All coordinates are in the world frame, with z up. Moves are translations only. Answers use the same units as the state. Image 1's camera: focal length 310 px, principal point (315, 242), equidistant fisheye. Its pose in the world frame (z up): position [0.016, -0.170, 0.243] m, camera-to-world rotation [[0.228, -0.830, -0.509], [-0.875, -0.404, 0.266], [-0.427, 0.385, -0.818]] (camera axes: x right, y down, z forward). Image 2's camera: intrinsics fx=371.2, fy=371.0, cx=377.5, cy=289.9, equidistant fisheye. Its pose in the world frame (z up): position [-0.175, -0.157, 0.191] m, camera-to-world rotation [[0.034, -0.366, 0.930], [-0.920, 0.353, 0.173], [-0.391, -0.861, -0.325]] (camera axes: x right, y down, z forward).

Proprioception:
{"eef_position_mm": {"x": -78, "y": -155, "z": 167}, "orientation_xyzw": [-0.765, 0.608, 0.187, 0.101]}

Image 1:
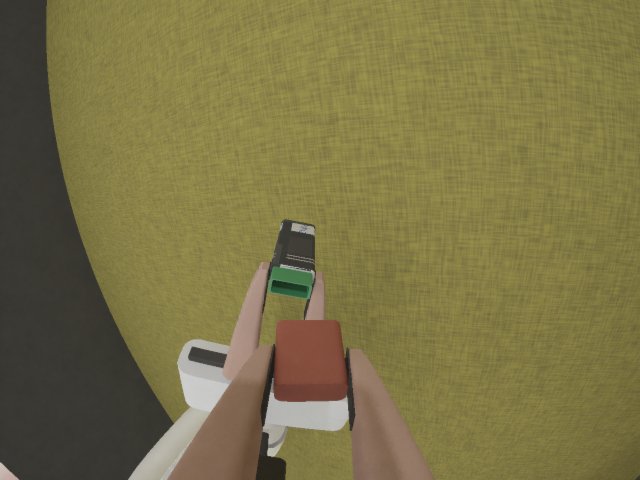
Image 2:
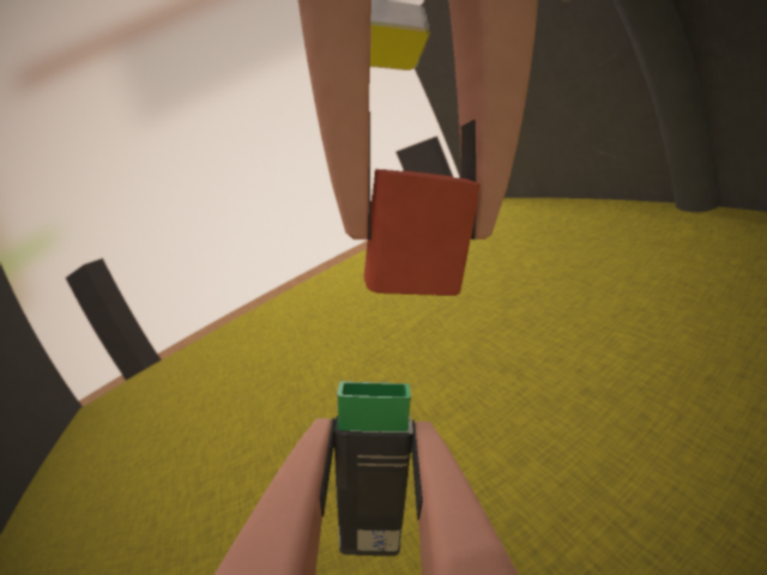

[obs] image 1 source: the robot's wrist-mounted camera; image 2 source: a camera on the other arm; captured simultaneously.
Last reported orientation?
[-0.765, 0.608, 0.187, 0.101]

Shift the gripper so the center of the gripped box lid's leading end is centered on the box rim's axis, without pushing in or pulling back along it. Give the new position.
{"x": -81, "y": -147, "z": 171}
